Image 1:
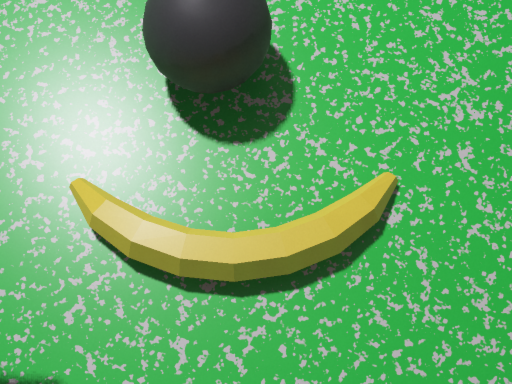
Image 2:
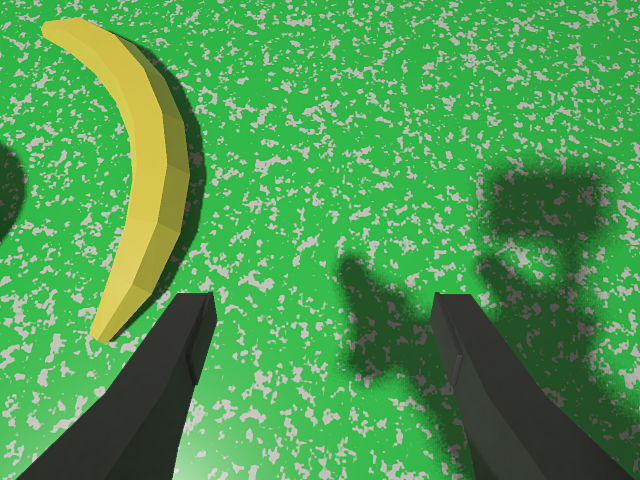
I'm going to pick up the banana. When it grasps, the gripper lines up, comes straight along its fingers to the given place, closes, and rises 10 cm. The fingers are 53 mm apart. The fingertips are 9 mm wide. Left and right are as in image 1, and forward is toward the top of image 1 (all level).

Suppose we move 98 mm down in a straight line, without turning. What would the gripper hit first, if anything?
The table
